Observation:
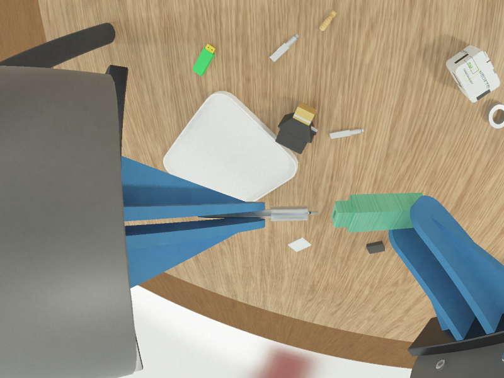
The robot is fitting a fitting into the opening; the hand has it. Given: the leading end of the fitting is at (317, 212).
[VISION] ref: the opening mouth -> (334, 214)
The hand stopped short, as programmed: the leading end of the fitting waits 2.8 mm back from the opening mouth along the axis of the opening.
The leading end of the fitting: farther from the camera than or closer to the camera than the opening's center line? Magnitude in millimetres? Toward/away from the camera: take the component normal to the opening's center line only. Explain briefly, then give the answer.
Tip at (317, 212), opening at (334, 214)
Gap along the axis ≈ 2.8 mm
Pushed straight in, it lands at (323, 212)
Its miss has a component of 10.3 px farther from the camera
Scale that way ≈ 0.69 px/mm
Offset = 10.3 / 0.69 = 14.9 mm
=> Farther, 14.9 mm
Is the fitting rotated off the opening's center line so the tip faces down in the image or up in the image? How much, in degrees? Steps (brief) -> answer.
Tip at (317, 212)
30 mm back along its center line: (243, 214)
If it were straight, that would be at (243, 214)
The difference has a component of 0.0 px up in the image
At about 2.5 px/mm, that's 0.0 / 2.5 = 0.0 mm
Its rear end leans asin(0.0 / 30) = 0° that way
=> 0°
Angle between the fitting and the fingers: 42°
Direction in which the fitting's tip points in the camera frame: [1.00, -0.02, -0.02]
